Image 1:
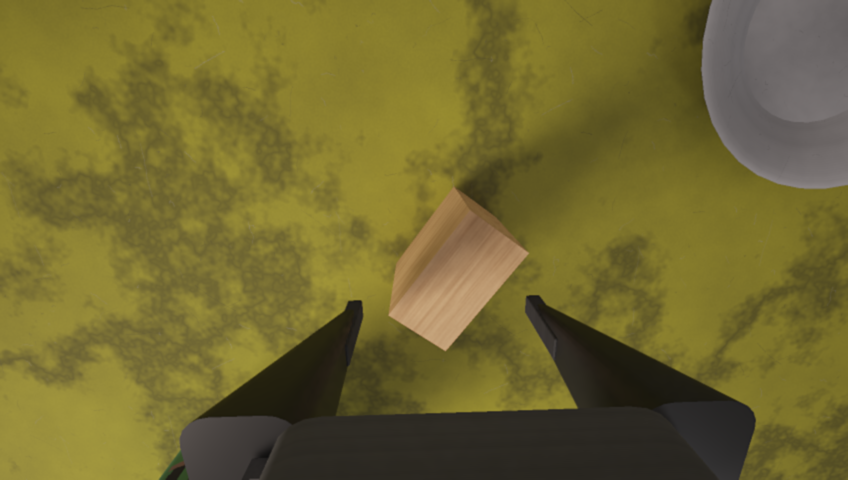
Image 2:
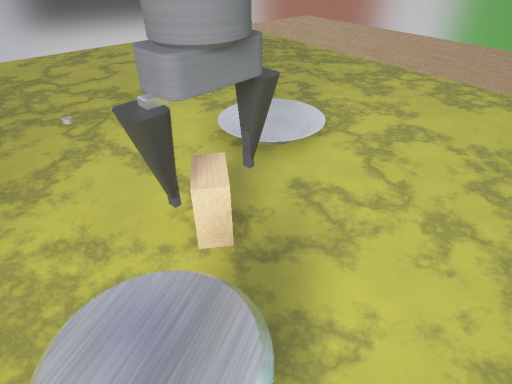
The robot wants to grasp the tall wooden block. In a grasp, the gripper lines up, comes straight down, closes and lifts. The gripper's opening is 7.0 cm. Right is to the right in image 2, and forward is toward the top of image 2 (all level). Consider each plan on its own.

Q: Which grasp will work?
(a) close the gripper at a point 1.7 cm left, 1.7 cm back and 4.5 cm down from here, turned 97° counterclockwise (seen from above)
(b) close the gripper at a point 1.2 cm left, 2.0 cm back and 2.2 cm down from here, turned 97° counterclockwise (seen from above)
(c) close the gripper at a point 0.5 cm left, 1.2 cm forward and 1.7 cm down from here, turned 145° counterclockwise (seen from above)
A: (c)

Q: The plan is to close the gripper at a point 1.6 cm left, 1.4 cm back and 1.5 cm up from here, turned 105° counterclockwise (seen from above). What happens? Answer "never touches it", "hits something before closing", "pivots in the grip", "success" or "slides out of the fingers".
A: never touches it

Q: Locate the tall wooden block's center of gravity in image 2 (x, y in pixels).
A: (212, 199)
